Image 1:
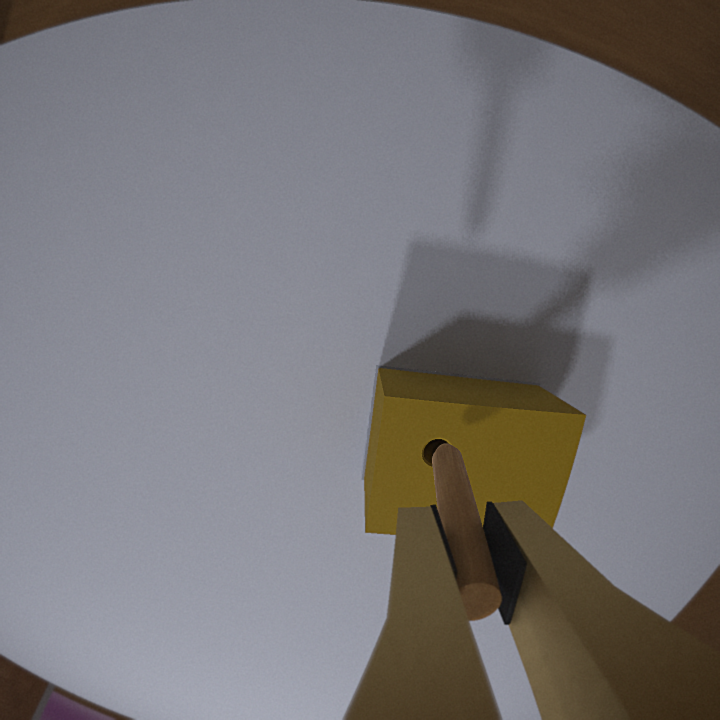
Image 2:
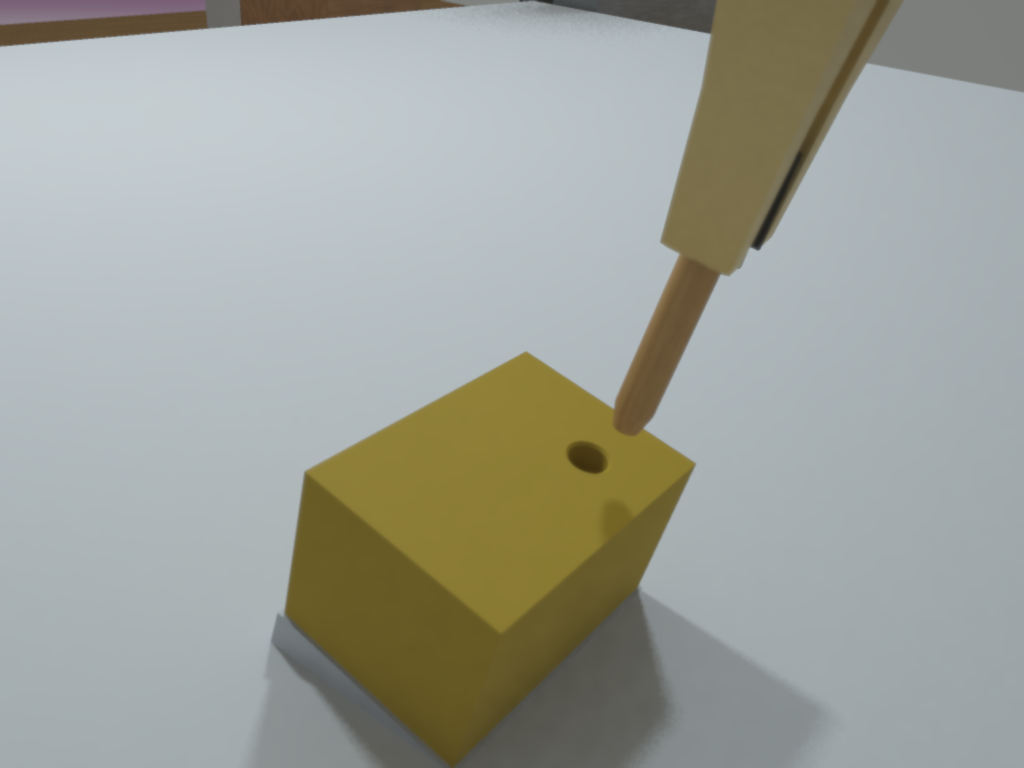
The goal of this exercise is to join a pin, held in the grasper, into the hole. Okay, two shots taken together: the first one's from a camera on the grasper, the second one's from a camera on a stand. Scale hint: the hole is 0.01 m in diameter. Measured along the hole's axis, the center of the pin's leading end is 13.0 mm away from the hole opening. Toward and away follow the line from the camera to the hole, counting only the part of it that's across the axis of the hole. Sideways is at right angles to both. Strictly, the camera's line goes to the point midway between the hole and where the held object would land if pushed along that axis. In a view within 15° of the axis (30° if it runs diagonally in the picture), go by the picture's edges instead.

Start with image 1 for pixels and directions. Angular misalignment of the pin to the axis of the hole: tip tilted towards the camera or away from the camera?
Away
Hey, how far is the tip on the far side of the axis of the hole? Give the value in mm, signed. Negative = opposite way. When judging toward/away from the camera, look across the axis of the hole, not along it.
-5.1
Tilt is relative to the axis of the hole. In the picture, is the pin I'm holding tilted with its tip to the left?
No
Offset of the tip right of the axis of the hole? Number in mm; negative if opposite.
2.4
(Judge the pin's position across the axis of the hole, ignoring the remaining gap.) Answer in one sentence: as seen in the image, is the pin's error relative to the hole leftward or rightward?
Its error is rightward.
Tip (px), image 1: x=445, y=452
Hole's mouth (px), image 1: x=437, y=452
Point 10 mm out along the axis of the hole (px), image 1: x=443, y=464
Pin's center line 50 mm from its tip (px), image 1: x=463, y=542
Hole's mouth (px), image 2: x=588, y=457
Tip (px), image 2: x=625, y=427
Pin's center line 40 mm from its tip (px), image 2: x=694, y=275
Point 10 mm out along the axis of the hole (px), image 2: x=600, y=425
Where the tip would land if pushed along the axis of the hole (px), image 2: x=609, y=468
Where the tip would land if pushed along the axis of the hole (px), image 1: x=438, y=437
